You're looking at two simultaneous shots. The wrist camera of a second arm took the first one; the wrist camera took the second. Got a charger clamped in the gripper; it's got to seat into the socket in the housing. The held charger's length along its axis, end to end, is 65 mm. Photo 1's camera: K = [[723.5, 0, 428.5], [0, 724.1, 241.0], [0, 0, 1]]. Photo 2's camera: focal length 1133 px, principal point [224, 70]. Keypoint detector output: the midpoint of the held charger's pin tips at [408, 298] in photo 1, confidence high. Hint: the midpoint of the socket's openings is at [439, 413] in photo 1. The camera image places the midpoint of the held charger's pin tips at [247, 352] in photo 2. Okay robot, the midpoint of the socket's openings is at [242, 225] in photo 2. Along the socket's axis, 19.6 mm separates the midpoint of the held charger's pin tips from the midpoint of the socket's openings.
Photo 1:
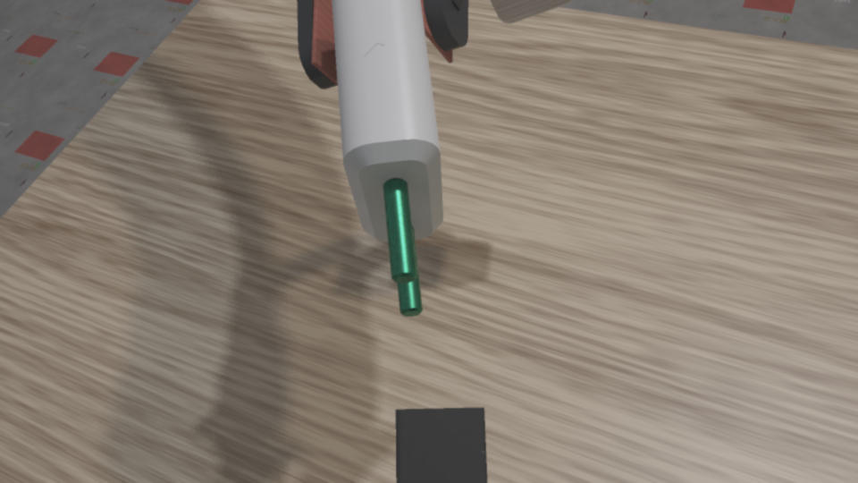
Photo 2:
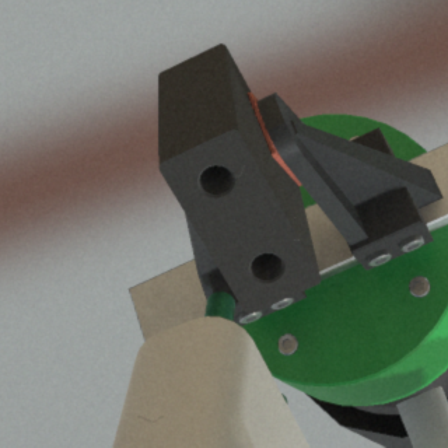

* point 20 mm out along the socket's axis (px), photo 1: [437, 305]
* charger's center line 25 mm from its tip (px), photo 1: [395, 174]
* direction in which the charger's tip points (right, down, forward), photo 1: [0.11, 0.91, -0.39]
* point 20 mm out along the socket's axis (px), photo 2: [251, 296]
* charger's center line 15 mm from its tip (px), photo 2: [241, 413]
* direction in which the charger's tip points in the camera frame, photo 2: [0.08, -0.34, 0.94]
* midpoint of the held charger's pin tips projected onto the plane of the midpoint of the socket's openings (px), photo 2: [239, 279]
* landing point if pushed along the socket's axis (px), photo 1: [410, 411]
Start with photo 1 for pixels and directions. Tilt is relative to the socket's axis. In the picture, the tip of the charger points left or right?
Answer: right
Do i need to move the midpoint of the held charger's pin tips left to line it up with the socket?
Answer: no
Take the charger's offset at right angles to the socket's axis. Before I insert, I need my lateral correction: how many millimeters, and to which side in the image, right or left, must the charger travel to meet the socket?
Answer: 5.3 mm, right
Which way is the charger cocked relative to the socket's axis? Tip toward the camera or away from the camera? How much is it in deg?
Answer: 7.2° toward
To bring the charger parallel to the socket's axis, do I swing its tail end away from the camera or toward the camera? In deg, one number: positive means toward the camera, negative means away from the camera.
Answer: +7.2
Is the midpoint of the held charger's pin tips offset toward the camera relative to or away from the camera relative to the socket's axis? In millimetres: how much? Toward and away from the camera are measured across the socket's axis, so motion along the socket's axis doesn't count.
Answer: 9.2 mm toward
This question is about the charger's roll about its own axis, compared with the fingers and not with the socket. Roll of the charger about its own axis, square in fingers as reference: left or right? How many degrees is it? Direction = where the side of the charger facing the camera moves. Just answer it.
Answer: 24.6° right
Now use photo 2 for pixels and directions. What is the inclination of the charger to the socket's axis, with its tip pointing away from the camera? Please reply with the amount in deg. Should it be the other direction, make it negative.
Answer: +5.0
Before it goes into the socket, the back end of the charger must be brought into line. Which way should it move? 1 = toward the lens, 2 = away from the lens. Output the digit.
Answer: 2
